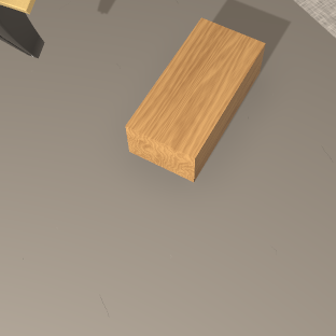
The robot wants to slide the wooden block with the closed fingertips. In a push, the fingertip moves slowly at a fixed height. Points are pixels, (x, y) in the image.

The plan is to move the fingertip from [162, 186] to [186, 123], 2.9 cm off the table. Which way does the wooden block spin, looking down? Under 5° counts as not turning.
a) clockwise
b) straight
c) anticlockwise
b

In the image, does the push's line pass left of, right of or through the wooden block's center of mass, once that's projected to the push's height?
Through it

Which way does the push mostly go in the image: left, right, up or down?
up
